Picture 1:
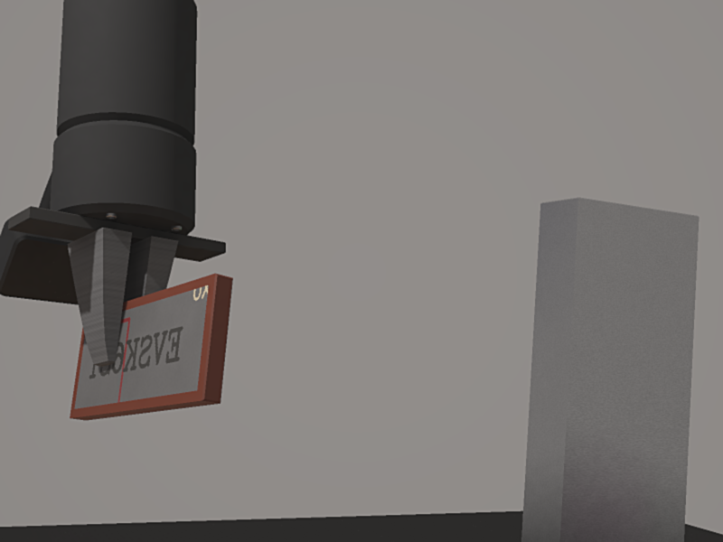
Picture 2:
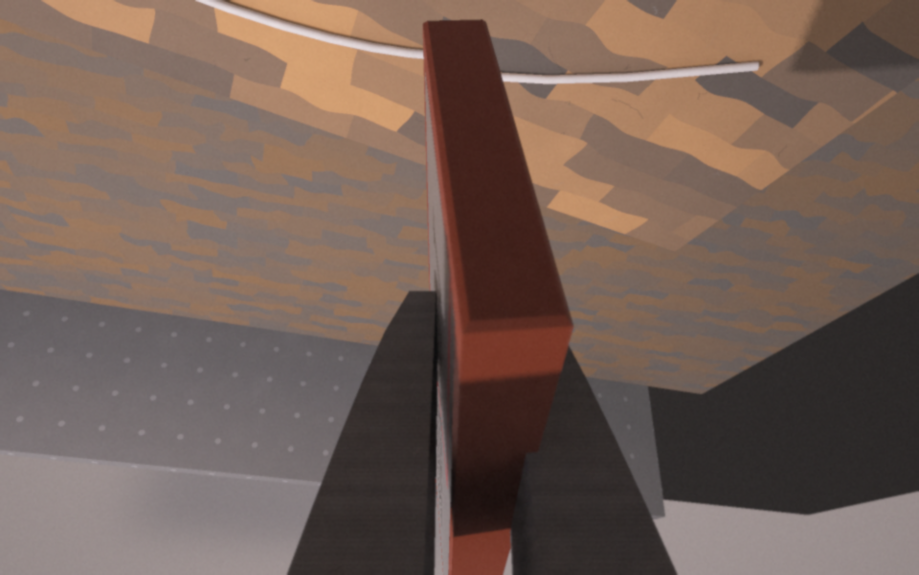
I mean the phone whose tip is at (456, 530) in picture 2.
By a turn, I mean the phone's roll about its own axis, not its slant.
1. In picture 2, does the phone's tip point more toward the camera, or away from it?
Away
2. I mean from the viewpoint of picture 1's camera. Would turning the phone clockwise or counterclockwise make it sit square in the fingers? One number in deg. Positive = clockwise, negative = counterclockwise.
-5
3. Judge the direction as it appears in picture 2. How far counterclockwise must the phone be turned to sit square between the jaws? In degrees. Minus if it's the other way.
-5
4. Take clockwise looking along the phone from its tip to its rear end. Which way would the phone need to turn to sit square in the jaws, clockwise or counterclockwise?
Counterclockwise
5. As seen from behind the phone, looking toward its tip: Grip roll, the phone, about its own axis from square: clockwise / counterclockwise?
Counterclockwise
